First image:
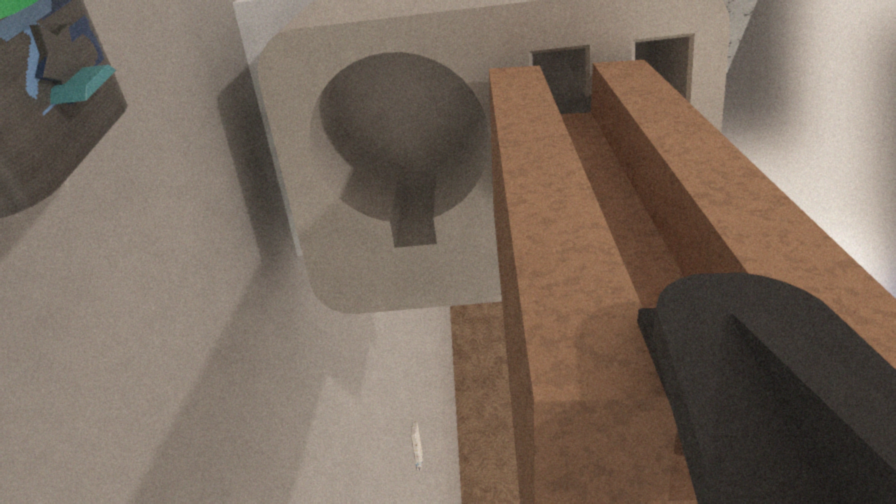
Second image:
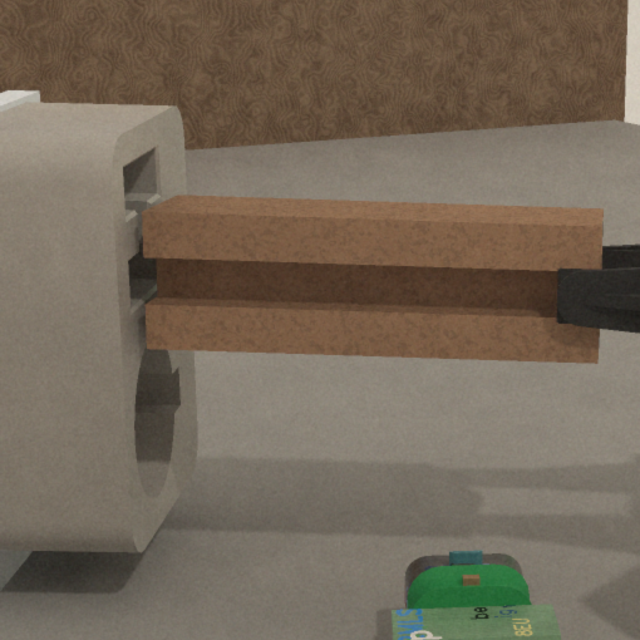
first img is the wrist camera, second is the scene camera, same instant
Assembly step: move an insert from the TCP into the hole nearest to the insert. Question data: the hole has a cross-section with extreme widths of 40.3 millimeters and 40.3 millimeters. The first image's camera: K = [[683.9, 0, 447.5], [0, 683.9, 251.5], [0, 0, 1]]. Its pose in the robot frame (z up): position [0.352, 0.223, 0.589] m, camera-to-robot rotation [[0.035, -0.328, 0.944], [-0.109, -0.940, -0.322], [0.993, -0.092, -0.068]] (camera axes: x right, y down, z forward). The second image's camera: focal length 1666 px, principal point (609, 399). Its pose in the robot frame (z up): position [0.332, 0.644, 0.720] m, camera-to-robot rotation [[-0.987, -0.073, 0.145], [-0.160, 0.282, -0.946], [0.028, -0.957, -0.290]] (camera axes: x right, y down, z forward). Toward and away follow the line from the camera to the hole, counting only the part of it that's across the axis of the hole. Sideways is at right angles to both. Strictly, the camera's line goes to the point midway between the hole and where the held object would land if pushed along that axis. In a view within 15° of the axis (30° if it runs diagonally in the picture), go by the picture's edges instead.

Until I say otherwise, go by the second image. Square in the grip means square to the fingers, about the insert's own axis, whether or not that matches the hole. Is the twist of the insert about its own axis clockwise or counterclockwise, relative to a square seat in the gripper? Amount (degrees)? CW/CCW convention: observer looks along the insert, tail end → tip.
Counterclockwise, 1 degree
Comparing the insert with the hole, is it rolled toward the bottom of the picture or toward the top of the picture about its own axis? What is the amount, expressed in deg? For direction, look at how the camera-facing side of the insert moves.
Up, 3 degrees
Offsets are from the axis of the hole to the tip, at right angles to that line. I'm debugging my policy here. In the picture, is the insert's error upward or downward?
Downward
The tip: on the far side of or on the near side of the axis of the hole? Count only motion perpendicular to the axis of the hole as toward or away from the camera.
Far side
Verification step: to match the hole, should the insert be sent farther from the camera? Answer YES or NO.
NO
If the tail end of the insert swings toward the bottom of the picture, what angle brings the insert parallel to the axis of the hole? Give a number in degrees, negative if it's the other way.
-1
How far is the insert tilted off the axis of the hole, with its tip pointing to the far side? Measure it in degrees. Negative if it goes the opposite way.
2
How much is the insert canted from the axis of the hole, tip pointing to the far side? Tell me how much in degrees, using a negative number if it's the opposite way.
2
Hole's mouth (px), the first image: (610, 121)
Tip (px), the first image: (564, 138)
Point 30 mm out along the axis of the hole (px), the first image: (635, 163)
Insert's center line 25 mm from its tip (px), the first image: (578, 172)
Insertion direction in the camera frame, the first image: [0.01, -0.50, 0.87]
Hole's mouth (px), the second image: (145, 227)
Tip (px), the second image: (162, 269)
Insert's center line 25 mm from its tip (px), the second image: (247, 272)
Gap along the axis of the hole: 3.9 mm
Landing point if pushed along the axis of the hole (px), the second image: (149, 269)
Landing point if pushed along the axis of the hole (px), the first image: (562, 133)
